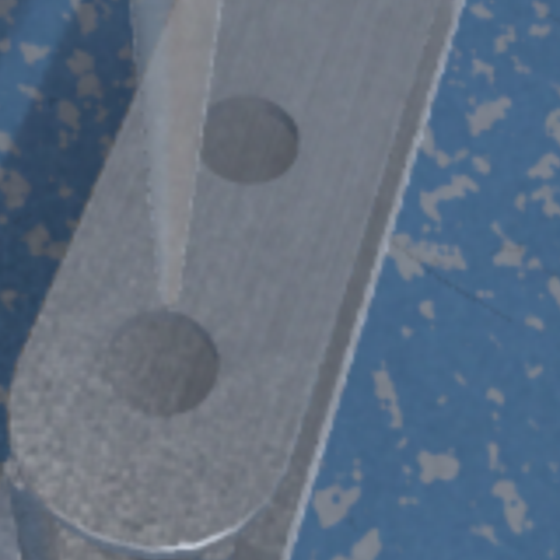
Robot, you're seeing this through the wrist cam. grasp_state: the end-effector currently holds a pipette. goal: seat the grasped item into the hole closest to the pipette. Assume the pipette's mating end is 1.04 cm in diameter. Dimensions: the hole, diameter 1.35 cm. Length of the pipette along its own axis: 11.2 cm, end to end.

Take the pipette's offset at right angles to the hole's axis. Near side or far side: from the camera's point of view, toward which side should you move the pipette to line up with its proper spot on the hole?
Far side

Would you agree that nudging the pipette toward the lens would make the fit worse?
Yes

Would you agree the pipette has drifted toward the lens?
Yes

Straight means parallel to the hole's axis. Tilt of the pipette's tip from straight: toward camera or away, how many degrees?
Toward, 16°

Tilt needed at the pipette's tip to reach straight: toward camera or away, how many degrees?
Away, 16°

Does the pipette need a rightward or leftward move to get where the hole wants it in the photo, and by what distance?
Leftward, 1 mm

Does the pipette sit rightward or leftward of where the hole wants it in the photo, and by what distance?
Rightward, 1 mm
